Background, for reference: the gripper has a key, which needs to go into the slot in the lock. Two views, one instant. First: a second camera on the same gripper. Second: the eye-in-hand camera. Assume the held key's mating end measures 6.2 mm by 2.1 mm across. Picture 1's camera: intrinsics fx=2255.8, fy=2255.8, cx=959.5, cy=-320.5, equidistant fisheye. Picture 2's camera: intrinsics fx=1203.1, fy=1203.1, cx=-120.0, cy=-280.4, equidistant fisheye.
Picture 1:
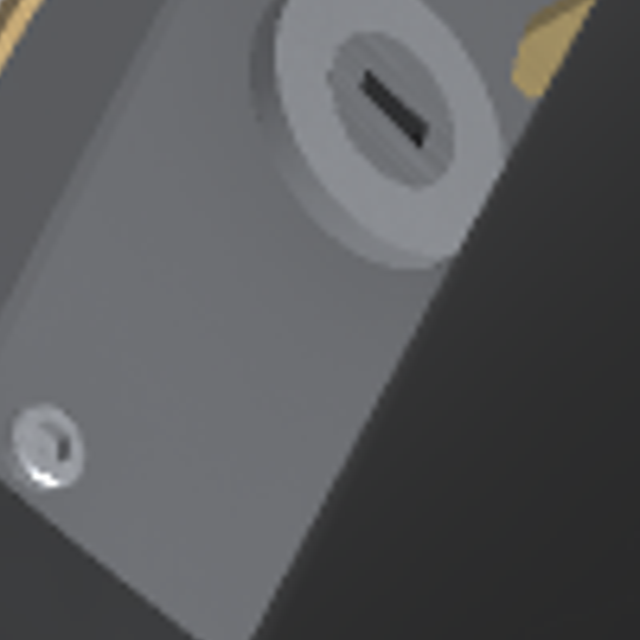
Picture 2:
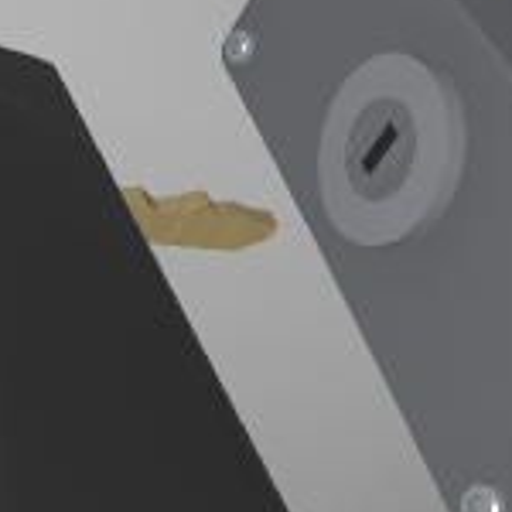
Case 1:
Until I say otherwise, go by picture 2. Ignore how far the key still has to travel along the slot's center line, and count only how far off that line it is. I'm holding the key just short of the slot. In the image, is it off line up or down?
down
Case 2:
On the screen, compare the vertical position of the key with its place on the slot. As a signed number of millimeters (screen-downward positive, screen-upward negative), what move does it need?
-9.4 mm
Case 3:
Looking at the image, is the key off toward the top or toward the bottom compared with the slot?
It's off toward the bottom of the image.
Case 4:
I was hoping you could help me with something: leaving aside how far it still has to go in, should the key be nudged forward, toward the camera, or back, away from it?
back
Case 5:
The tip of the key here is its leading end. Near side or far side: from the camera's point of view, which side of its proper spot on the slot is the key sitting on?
Near side
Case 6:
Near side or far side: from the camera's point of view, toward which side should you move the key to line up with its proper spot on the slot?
Far side
